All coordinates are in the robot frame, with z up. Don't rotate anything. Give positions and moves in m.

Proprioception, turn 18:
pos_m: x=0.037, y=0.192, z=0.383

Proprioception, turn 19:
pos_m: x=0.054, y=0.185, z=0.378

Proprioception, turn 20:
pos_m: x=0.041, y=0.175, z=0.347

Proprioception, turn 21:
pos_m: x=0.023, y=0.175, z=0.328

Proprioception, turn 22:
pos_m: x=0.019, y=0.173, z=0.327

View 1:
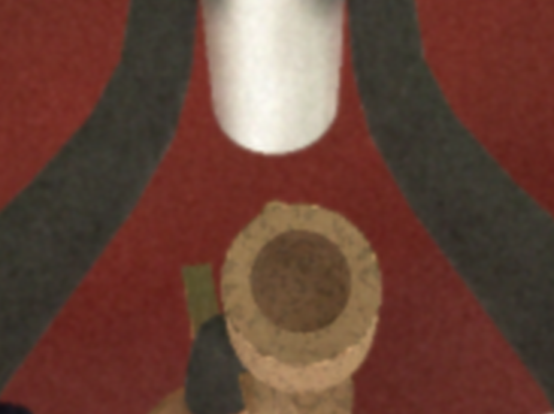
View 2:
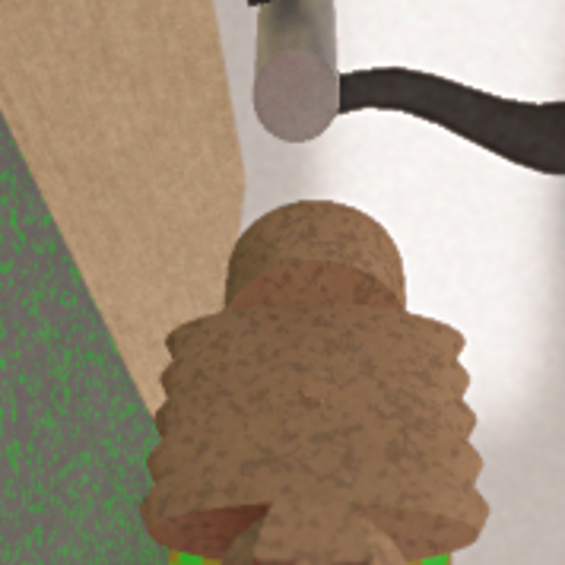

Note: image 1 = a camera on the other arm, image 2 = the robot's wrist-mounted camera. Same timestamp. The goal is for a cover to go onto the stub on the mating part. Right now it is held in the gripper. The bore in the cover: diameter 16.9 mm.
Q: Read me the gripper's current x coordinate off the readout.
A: 0.019 m

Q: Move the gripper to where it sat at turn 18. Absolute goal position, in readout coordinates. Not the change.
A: x=0.037, y=0.192, z=0.383
